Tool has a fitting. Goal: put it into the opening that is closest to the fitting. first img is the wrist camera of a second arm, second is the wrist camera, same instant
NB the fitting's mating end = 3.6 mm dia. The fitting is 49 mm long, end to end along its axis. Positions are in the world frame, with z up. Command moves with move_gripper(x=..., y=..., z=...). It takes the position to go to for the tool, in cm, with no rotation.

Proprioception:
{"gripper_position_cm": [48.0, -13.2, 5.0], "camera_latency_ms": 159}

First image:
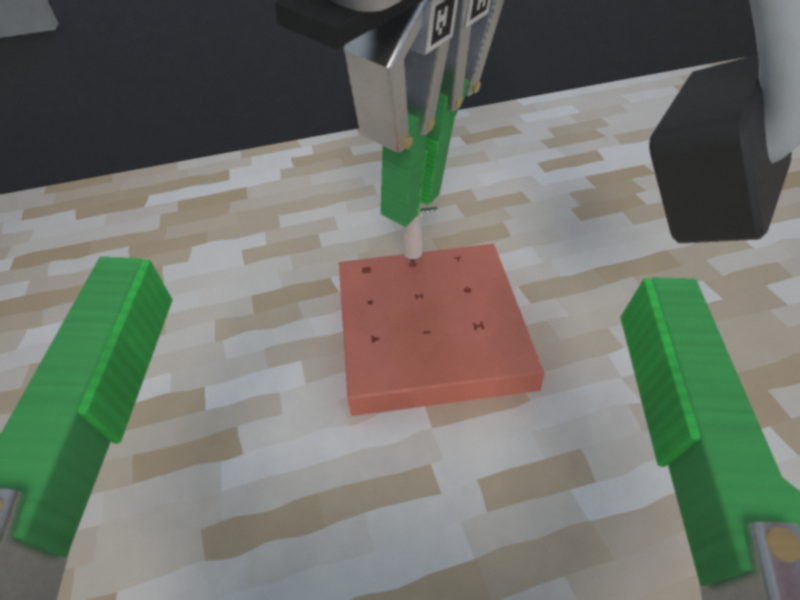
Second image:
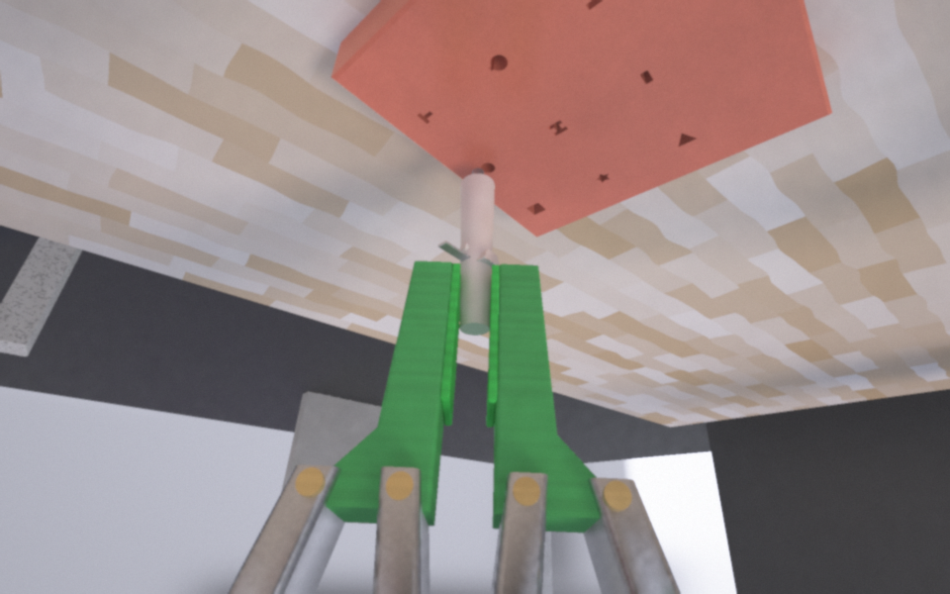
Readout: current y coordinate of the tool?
-13.2 cm
